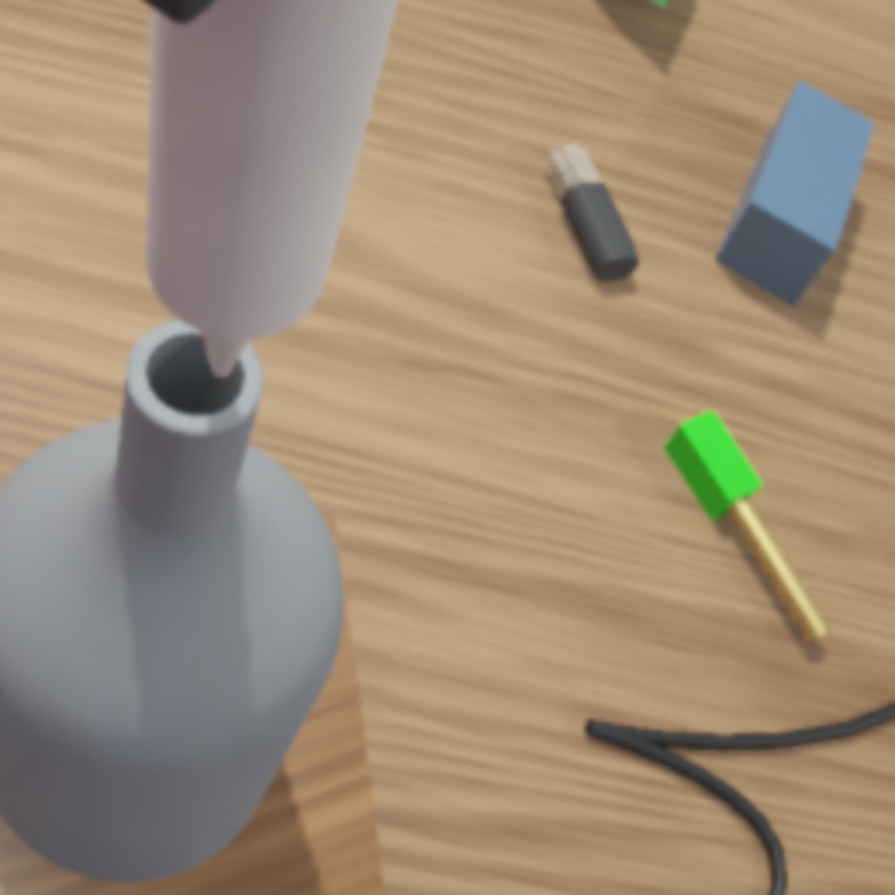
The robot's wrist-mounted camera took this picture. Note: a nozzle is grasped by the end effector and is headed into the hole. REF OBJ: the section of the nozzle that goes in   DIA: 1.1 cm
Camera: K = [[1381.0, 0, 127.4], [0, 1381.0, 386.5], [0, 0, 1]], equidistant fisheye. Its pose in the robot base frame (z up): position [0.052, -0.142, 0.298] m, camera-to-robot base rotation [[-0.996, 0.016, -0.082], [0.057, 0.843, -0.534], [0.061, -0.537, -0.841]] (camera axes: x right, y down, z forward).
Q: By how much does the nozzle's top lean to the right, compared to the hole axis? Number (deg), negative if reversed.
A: -2
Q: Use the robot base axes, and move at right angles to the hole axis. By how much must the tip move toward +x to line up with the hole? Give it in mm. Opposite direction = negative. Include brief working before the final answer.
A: Move to the right ≈ -2.9 mm, along [-0.97, 0.25, 0.00]
Move further from the camera ≈ 0.4 mm, along [-0.25, -0.97, 0.00]
x: -2.9 × -0.97 + 0.4 × -0.25 = 2.7 mm
Answer: 2.7
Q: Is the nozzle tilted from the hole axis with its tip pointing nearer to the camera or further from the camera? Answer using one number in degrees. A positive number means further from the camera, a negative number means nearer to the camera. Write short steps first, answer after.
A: Tip at (220, 368)
50 mm back along its center line: (255, 126)
If it were straight, that would be at (284, 63)
The difference has a component of 62.5 px nearer to the camera
At about 7.88 px/mm, that's 62.5 / 7.88 = 7.9 mm
Its top leans asin(7.9 / 50) = 9° that way, so its tip points further from the camera
Answer: 9
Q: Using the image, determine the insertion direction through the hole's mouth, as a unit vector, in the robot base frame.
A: [0.00, 0.00, -1.00]
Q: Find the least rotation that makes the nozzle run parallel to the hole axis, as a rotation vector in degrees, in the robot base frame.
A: [8, -4, 0]
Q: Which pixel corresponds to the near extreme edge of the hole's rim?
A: (186, 415)
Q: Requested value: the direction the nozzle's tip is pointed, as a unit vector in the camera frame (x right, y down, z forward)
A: [0.00, 0.41, 0.91]
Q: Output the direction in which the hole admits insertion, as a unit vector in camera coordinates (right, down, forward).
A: [-0.06, 0.54, 0.84]
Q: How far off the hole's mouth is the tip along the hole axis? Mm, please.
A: 2.7 mm
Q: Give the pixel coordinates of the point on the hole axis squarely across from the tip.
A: (197, 361)
